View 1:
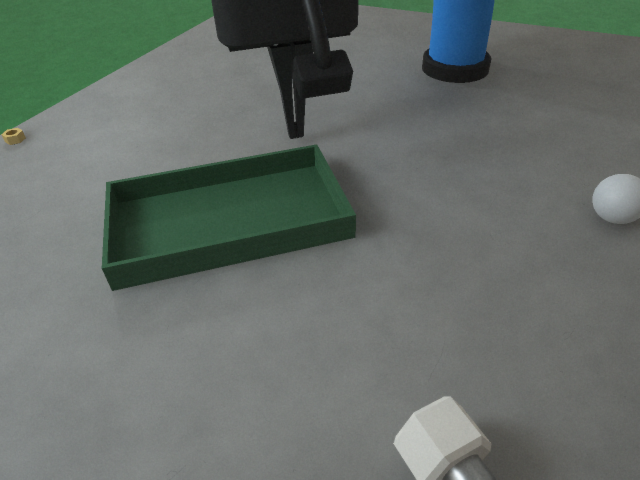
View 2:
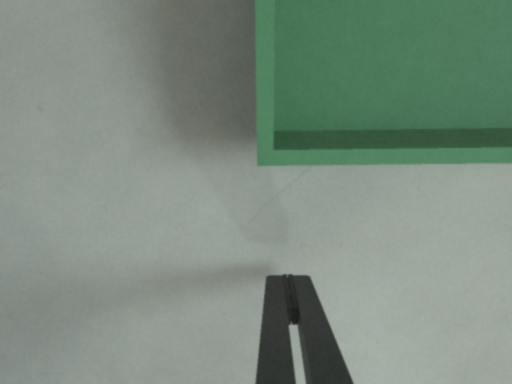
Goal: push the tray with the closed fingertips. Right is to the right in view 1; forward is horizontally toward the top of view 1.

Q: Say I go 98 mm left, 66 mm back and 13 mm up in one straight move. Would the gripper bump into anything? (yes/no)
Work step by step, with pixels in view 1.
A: Path of the gripper's tip: (296, 136) to (193, 162)
Height above the table: 8 mm to 21 mm
Nothing is in the way.
Answer: no
